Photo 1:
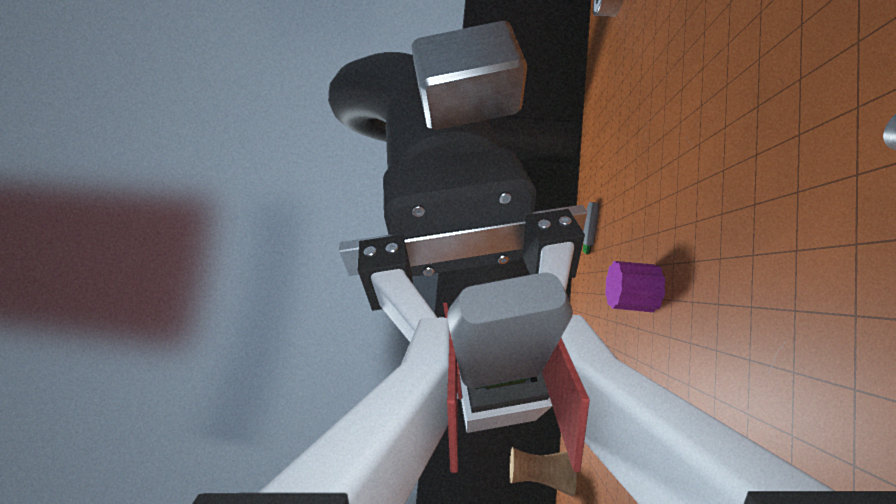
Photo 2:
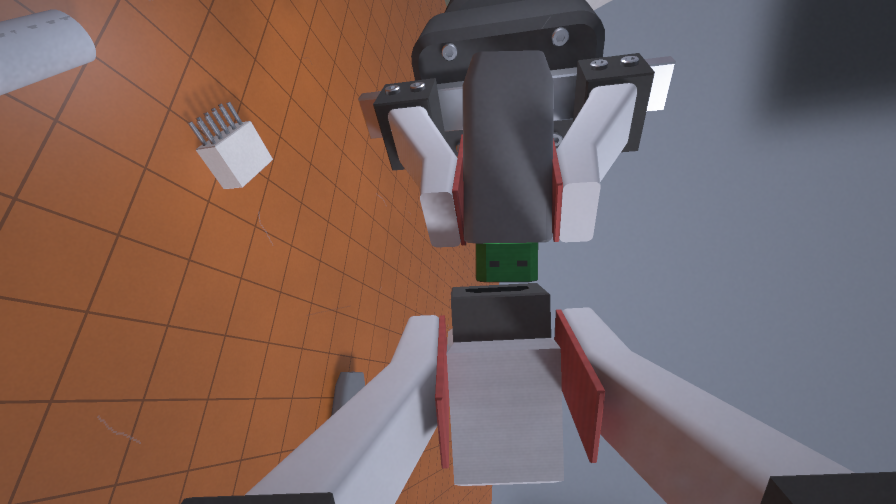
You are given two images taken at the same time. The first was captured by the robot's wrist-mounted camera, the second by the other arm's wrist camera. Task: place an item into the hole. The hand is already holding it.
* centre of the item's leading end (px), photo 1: [499, 375]
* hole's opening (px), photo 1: [507, 376]
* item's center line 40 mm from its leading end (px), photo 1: [508, 319]
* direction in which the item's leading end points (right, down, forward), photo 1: [0.08, 0.51, 0.85]
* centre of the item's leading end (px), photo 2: [506, 280]
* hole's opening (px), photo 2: [497, 289]
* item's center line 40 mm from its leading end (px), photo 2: [507, 100]
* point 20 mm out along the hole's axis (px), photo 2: [493, 202]
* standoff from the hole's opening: 1.9 mm
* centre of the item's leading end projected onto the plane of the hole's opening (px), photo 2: [507, 289]
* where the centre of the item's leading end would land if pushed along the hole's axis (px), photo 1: [499, 377]
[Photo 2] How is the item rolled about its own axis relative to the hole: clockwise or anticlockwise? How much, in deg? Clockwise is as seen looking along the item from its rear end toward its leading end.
0°
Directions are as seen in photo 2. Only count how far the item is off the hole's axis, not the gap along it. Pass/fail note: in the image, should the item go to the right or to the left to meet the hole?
To the left
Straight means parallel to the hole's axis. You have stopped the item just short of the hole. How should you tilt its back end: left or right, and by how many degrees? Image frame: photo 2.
Left, 2°
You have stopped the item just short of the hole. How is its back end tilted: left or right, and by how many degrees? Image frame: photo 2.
Right, 2°
